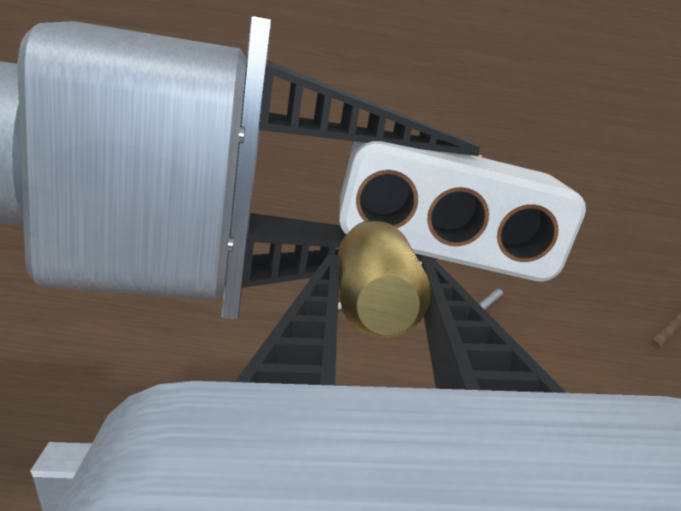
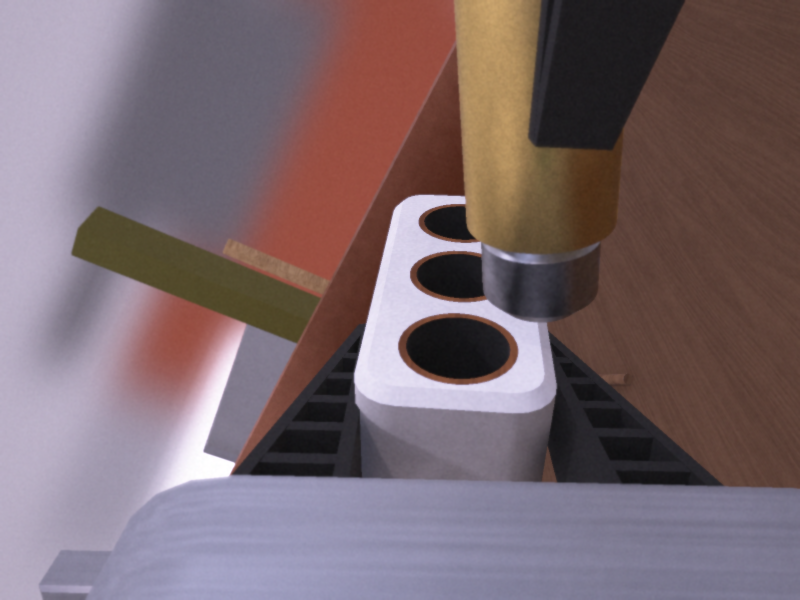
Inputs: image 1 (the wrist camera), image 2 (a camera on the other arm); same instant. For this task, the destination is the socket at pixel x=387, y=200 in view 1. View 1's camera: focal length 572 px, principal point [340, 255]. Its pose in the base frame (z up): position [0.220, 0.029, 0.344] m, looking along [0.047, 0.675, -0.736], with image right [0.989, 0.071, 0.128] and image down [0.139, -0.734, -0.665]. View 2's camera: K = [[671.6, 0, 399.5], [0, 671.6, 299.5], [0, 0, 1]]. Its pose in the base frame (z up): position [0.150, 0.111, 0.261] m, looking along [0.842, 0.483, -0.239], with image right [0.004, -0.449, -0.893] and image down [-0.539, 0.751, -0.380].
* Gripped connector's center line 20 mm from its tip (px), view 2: [540, 179]
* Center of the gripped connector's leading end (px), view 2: [539, 300]
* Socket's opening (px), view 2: [457, 346]
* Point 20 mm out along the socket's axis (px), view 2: [463, 241]
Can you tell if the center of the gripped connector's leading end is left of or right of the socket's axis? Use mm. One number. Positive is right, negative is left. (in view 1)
-7.7
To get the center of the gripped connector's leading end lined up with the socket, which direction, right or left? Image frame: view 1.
Right
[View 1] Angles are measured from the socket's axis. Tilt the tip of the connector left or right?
Right
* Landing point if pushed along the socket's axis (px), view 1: [369, 233]
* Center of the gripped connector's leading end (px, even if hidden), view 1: [371, 245]
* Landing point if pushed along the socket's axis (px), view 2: [531, 360]
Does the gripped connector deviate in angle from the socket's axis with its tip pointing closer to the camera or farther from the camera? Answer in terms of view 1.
Farther
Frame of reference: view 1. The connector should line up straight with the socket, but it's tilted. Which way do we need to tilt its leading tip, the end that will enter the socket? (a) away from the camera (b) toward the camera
b
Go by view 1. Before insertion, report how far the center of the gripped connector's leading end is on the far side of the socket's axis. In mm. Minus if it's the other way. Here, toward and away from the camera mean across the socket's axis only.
9.8
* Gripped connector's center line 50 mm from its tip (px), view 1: [386, 299]
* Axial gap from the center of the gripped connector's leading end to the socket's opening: 11.6 mm
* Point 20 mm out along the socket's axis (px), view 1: [392, 219]
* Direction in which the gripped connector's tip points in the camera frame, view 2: [0.10, 0.84, 0.53]
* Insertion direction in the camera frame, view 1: [0.00, -0.36, 0.93]
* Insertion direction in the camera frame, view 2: [0.00, 0.84, 0.54]
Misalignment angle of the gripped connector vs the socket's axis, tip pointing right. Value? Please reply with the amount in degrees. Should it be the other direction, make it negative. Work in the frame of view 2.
6
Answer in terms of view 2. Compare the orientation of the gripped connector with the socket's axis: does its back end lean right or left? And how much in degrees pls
Left, 6°
